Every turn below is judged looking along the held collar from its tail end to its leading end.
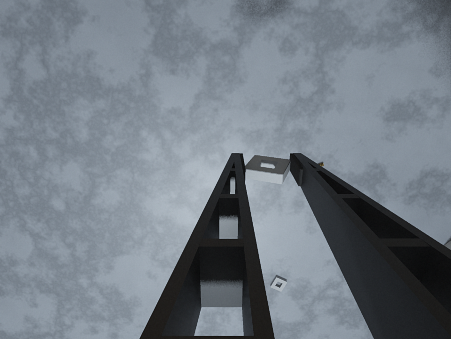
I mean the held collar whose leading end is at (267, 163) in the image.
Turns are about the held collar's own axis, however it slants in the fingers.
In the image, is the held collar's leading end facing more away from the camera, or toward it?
Toward
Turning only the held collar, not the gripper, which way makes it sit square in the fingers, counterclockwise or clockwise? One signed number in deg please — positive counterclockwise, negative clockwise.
-22.8
